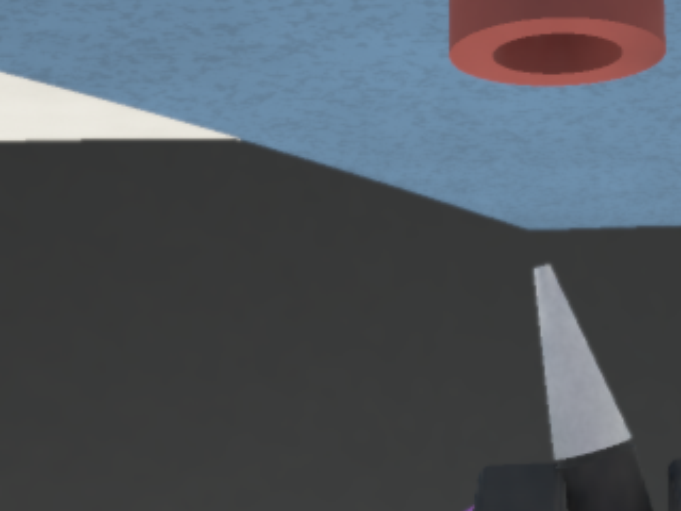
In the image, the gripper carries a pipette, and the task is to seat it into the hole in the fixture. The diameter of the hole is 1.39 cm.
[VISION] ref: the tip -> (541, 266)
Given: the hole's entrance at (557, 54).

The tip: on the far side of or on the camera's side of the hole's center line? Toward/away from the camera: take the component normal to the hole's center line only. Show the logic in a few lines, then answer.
Tip at (541, 266), hole at (557, 54)
Gap along the axis ≈ 22.9 mm
Pushed straight in, it lands at (537, 62)
Its miss has a component of 6.9 px away from the camera
Scale that way ≈ 2.89 px/mm
Offset = 6.9 / 2.89 = 2.4 mm
Answer: far side

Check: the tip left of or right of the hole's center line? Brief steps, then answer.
Tip at (541, 266), hole at (557, 54)
Gap along the axis ≈ 22.9 mm
Pushed straight in, it lands at (537, 62)
Its miss has a component of 20.0 px left
Scale that way ≈ 9.3 px/mm
Offset = 20.0 / 9.3 = 2.2 mm
Answer: left

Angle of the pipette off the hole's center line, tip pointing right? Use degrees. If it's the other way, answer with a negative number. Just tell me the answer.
-14

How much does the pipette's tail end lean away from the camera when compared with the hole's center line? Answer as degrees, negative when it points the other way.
5
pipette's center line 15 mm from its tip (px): (579, 402)
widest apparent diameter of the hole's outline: 130 px
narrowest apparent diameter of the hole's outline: 41 px
